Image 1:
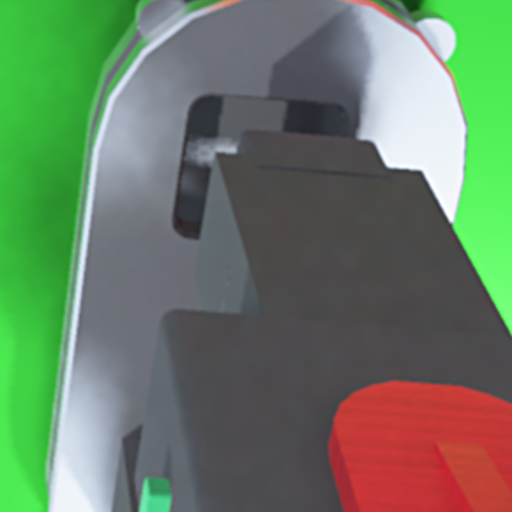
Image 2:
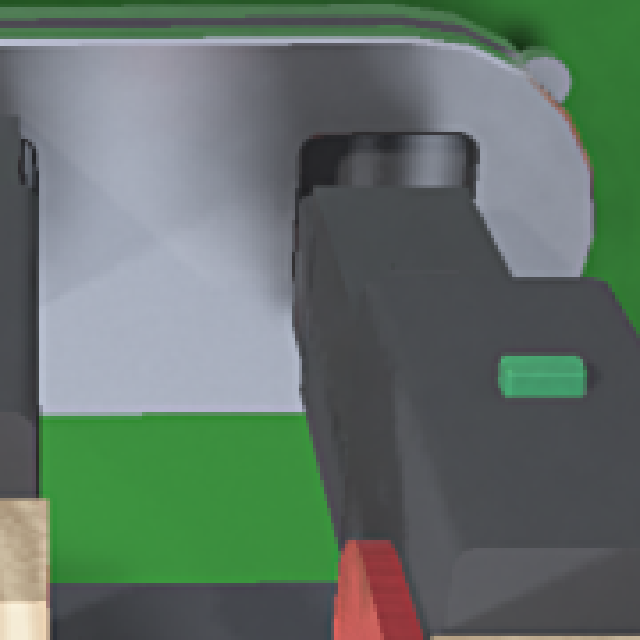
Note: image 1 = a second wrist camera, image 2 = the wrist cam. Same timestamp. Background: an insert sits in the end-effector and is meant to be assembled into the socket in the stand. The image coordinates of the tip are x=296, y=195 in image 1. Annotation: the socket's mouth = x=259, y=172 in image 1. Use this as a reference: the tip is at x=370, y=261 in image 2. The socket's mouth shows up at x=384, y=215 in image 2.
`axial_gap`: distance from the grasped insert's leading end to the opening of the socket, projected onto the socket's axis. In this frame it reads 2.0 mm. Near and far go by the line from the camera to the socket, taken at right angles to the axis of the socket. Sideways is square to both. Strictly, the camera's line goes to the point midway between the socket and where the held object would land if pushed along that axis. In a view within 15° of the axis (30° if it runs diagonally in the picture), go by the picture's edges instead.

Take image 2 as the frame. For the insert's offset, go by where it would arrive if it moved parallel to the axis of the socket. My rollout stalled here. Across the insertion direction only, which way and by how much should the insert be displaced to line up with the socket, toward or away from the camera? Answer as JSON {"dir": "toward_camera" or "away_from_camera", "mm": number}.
{"dir": "toward_camera", "mm": 2.8}
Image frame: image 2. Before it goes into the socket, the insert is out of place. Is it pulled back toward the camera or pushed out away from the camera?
Pushed out
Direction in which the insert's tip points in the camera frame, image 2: [0.00, -0.45, 0.89]
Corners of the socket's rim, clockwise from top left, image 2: x=304, y=137, x=476, y=136, x=461, y=290, x=295, y=291
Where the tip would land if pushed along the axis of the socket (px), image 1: x=293, y=186
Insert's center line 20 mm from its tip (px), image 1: x=333, y=292
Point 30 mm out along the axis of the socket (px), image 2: x=447, y=381
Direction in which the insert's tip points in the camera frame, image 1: [0.00, -0.45, 0.89]
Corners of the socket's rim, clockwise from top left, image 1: x=194, y=96, x=348, y=108, x=321, y=245, x=174, y=234
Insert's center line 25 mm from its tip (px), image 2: x=420, y=402
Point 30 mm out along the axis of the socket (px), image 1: x=311, y=323
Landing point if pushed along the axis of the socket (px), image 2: x=367, y=252
